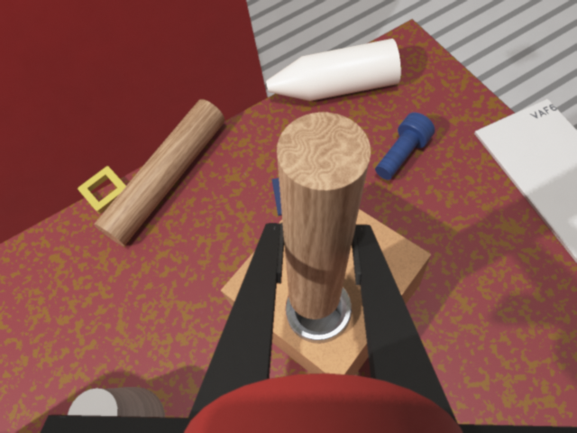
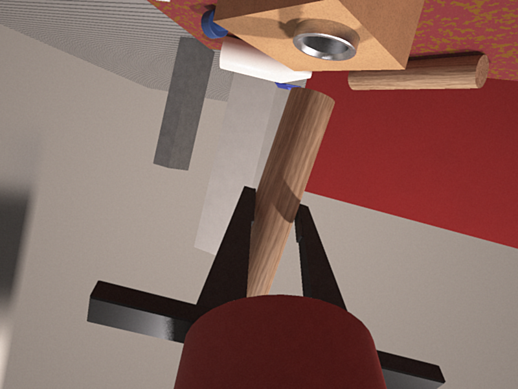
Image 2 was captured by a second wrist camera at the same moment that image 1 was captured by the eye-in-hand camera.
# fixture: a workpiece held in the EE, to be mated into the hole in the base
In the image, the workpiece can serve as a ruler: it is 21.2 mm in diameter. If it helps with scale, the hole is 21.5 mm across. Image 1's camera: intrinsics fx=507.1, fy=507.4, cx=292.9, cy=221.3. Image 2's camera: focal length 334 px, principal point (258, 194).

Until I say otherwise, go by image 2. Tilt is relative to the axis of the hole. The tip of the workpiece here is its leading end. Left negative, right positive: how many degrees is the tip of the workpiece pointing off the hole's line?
4.6°

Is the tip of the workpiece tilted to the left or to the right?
The tip is tilted to the right.

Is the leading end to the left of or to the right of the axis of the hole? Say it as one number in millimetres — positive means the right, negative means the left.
+0.5

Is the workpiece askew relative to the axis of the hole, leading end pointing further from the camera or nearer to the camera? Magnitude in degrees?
further, 1.1 degrees

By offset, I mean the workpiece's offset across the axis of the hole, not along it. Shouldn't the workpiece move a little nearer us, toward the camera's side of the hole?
No

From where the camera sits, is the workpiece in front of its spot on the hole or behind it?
in front
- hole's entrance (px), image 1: (318, 307)
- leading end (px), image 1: (314, 293)
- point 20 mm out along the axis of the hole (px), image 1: (315, 292)
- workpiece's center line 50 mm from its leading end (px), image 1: (317, 243)
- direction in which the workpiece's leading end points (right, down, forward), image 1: [0.02, 0.45, 0.89]
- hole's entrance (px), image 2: (323, 48)
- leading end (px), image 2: (312, 96)
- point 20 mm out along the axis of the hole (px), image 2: (312, 92)
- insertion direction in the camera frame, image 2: [0.24, -0.97, -0.09]
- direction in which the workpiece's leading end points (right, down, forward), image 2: [0.32, -0.94, -0.08]
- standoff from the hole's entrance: 22.0 mm
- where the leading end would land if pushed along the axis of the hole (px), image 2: (324, 48)
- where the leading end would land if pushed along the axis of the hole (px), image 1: (317, 309)
